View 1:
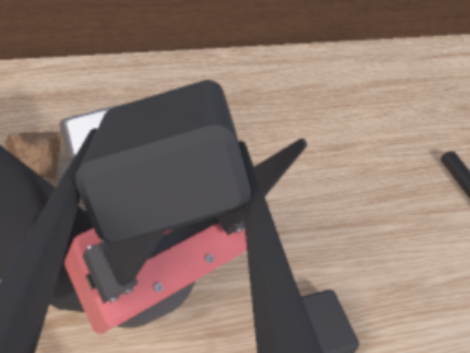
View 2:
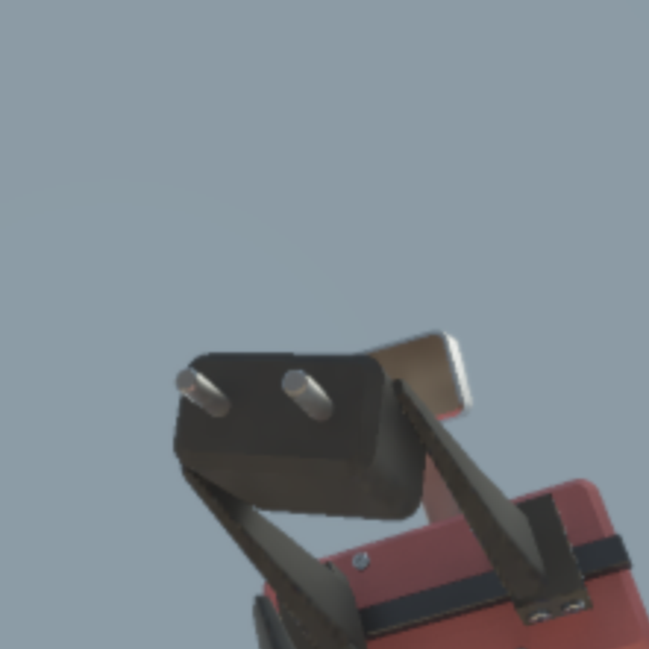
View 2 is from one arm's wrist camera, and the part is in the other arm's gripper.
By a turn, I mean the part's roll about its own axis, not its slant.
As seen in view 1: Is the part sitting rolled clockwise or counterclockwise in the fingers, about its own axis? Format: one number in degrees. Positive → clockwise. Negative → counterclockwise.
-23

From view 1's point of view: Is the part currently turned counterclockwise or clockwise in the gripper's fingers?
Counterclockwise

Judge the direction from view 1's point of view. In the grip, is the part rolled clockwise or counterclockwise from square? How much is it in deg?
Counterclockwise, 23°
